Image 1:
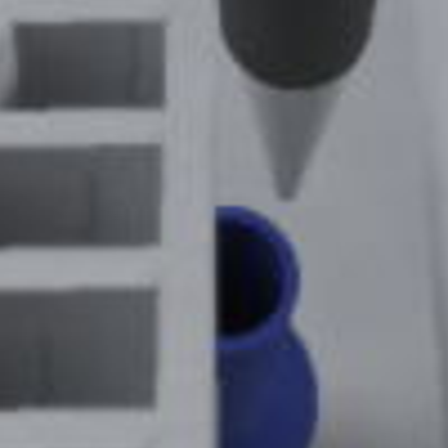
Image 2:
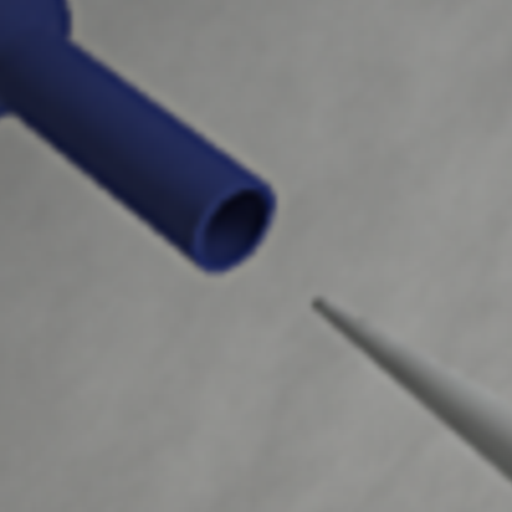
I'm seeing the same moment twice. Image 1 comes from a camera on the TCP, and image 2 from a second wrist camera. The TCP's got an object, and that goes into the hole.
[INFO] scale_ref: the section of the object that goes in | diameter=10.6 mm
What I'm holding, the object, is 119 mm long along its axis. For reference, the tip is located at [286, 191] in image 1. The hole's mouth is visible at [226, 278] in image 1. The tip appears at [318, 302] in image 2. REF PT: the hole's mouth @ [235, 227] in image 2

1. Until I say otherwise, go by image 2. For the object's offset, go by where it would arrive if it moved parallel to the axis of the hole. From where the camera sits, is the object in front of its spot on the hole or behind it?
behind

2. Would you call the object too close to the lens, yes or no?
No

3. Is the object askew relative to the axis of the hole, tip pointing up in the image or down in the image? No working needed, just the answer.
Down

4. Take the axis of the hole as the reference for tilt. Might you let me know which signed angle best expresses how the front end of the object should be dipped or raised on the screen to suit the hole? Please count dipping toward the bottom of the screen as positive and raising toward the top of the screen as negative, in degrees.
-2°

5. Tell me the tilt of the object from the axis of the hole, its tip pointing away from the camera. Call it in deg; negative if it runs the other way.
2
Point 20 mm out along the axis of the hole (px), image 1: [234, 229]
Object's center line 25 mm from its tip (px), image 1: [289, 121]
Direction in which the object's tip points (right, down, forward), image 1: [0.01, 0.41, 0.91]
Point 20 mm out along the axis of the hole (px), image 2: [332, 301]
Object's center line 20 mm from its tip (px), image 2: [422, 376]
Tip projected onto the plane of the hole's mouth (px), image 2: [254, 252]
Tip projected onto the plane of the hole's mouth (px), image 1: [277, 226]
